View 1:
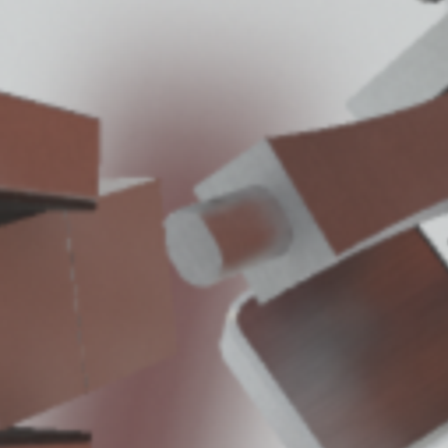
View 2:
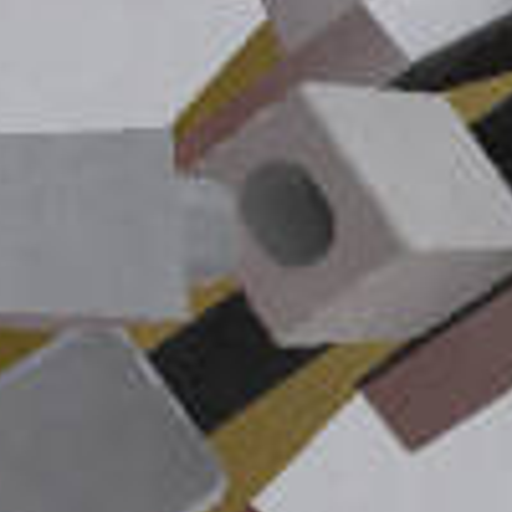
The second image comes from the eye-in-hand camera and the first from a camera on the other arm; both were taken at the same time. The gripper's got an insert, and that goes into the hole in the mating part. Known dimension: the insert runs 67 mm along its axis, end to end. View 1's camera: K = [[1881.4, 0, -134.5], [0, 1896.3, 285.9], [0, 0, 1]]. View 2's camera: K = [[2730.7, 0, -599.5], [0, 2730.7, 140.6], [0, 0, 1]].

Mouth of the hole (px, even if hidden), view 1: (108, 264)
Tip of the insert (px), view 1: (191, 248)
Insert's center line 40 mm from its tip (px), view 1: (403, 169)
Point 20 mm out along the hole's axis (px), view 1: (235, 218)
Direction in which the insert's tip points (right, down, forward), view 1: [-0.66, 0.21, -0.72]
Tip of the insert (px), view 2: (206, 231)
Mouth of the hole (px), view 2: (286, 214)
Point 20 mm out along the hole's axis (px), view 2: (142, 211)
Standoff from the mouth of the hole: 11 mm
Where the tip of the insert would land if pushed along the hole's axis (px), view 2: (282, 232)
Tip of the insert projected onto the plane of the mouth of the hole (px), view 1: (119, 274)
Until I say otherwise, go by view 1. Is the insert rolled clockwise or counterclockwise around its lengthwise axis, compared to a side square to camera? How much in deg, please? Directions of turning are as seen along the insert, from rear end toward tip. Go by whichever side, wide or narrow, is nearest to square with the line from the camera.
Clockwise, 12°
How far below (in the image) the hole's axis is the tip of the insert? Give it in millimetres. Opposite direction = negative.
1
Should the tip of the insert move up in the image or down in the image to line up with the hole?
Up
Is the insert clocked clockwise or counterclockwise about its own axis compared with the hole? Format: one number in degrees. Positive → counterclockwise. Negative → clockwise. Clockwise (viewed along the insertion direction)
-29
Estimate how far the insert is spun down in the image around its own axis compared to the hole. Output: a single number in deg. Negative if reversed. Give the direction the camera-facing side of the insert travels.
-29
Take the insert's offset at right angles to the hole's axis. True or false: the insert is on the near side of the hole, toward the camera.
True
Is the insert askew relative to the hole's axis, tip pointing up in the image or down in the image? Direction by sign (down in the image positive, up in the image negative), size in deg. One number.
0
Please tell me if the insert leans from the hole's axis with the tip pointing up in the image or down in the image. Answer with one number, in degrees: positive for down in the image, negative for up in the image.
0
